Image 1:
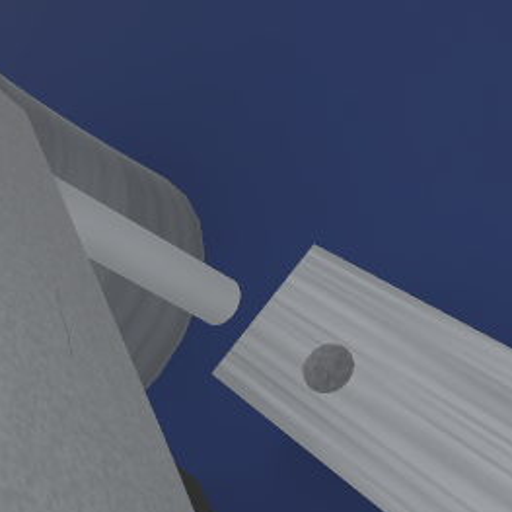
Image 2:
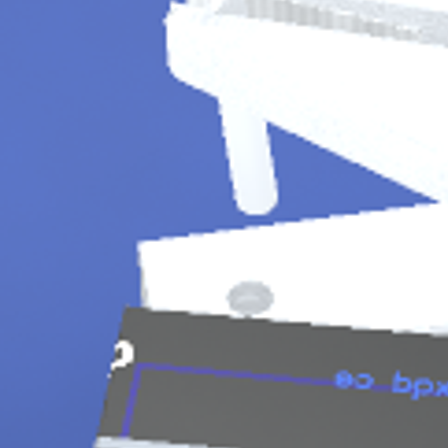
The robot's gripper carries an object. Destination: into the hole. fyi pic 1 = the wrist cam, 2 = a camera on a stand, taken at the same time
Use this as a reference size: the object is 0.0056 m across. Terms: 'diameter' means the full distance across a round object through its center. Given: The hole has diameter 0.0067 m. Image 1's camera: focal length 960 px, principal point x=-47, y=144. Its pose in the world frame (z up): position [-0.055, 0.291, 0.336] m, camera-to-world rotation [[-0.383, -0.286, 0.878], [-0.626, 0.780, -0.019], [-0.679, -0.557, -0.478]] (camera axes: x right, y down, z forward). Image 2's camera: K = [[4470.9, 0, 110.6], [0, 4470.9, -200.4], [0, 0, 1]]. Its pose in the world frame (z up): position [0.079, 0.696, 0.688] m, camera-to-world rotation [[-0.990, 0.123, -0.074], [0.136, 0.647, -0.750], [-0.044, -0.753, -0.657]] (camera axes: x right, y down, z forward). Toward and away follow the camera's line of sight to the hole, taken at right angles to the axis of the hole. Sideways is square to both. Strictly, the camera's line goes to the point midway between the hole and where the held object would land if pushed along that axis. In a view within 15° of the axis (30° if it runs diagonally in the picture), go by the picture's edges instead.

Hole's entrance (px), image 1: x=327, y=368
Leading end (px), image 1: x=224, y=303
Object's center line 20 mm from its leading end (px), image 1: x=90, y=228
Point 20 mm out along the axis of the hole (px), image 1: x=241, y=289
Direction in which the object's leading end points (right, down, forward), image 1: [0.80, 0.46, 0.39]
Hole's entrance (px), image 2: x=250, y=298
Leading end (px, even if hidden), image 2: x=257, y=200
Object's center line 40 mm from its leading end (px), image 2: x=227, y=23
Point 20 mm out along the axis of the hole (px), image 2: x=246, y=197
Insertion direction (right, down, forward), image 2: [0.04, 0.75, 0.66]
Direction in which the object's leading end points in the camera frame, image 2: [0.12, 0.63, 0.77]
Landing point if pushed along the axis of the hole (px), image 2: x=260, y=310
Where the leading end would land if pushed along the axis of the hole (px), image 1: x=321, y=388
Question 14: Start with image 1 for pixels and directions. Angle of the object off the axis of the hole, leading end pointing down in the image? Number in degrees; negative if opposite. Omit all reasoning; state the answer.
-9.4
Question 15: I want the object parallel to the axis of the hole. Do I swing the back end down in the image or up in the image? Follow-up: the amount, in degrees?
Up, 9.4 deg
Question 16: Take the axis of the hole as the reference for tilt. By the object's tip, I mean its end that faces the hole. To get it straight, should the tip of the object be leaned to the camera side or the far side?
Lean it 4.7° to the far side.
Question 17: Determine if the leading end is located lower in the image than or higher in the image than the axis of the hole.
Lower
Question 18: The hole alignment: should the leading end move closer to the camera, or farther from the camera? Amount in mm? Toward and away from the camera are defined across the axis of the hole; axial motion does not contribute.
Farther, 1 mm
